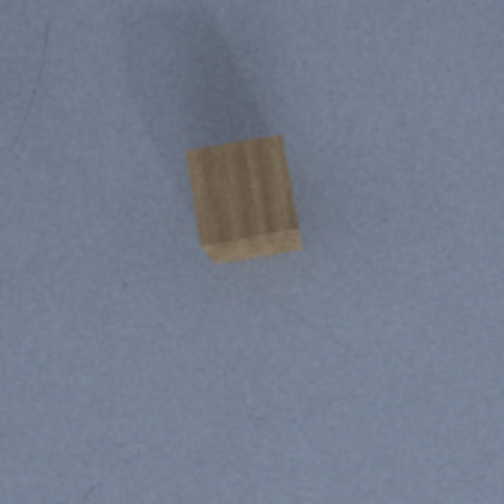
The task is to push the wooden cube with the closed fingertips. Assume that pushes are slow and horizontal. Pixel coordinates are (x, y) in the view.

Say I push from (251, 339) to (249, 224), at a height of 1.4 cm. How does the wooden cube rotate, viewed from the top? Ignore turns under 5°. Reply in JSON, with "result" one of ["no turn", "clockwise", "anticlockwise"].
{"result": "no turn"}
